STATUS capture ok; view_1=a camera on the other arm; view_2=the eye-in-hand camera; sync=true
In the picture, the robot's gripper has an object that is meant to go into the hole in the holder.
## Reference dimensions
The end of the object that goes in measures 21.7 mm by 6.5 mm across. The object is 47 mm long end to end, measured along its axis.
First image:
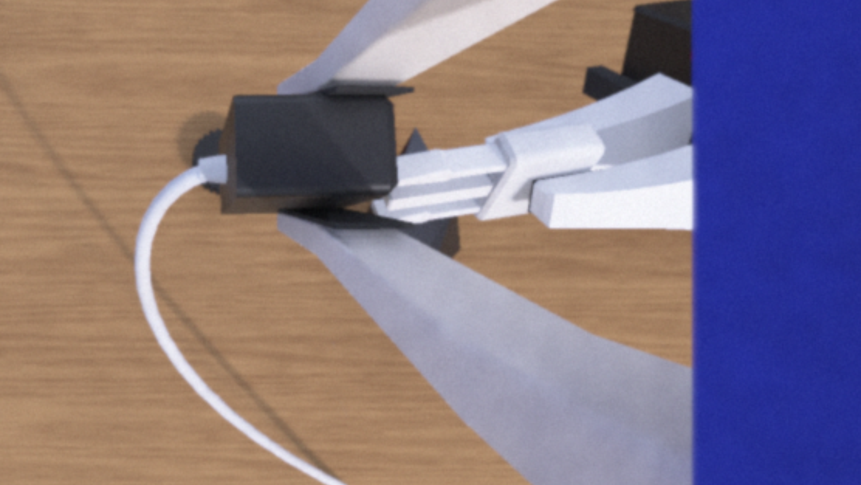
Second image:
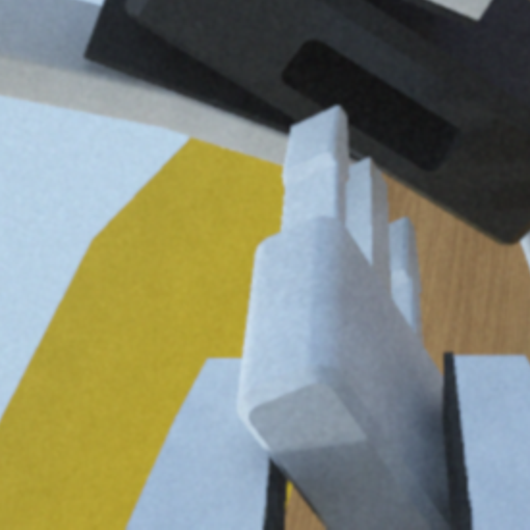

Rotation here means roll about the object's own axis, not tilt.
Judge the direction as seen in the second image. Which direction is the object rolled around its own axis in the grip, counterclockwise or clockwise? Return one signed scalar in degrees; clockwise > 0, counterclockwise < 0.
-27
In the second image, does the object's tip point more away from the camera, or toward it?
away
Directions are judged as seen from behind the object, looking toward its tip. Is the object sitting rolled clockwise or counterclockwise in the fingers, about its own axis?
counterclockwise
